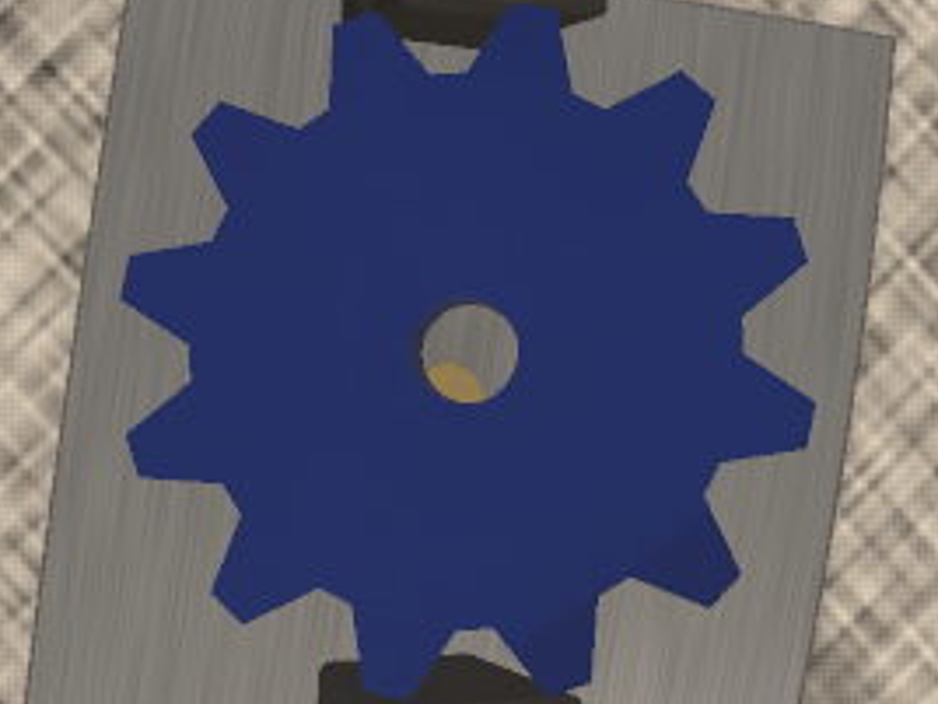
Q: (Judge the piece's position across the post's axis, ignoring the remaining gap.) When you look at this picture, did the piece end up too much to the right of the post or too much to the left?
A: right
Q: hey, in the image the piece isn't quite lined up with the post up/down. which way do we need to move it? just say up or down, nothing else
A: down
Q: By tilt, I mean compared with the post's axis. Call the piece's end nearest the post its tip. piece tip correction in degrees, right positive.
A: -4
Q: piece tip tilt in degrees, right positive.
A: 4
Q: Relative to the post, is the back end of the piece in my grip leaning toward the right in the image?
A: No
